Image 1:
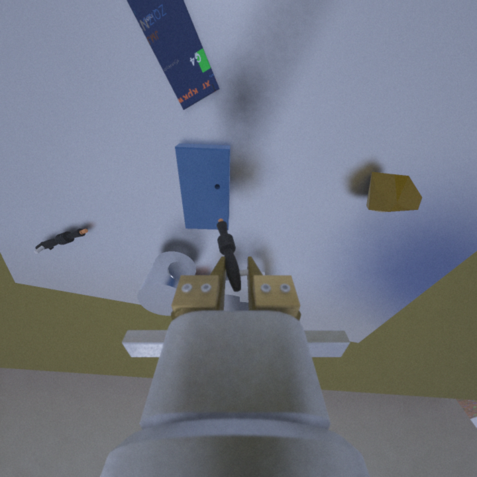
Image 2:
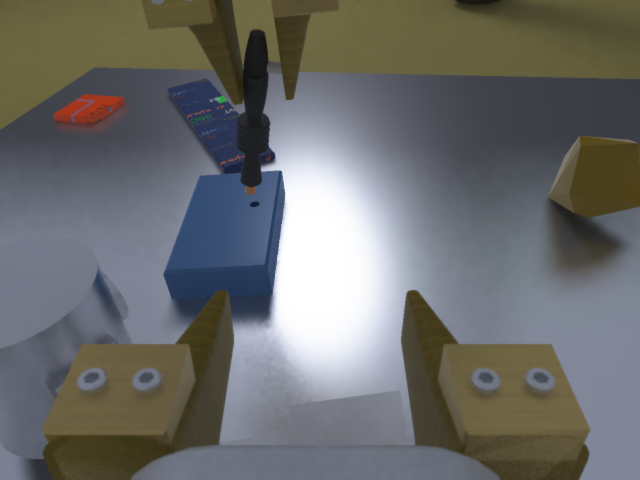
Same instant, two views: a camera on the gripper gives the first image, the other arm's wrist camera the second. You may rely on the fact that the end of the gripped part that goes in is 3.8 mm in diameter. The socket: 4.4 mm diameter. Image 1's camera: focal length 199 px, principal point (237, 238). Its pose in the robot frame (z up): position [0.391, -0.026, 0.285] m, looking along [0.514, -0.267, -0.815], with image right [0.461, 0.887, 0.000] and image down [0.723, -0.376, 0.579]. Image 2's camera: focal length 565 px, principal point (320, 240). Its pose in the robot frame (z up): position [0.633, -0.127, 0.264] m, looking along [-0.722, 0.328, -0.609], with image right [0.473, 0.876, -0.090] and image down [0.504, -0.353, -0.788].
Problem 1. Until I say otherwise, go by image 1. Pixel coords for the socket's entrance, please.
(217, 186)
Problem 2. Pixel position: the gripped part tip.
(220, 220)
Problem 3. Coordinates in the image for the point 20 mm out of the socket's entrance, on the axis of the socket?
(215, 196)
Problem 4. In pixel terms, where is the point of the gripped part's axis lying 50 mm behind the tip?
(232, 270)
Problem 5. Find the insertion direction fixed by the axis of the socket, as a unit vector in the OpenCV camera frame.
[0.00, -0.58, 0.82]
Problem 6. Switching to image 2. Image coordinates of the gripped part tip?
(250, 191)
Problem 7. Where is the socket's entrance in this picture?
(254, 204)
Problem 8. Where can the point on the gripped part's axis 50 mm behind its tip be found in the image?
(255, 73)
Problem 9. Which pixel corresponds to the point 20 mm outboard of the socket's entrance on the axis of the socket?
(246, 163)
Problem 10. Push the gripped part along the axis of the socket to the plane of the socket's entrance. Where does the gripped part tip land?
(258, 231)
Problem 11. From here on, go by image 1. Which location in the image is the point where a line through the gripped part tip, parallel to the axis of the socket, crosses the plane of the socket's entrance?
(222, 209)
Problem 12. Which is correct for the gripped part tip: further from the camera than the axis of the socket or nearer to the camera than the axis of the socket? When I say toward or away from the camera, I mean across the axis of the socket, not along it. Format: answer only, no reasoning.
Further
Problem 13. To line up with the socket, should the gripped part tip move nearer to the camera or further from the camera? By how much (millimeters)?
Nearer, 19 mm
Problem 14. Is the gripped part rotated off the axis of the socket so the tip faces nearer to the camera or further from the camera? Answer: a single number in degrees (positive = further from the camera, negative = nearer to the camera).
-6
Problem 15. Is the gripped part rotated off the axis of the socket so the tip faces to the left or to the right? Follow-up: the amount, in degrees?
Left, 13°
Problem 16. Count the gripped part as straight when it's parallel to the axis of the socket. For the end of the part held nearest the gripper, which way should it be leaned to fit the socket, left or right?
left
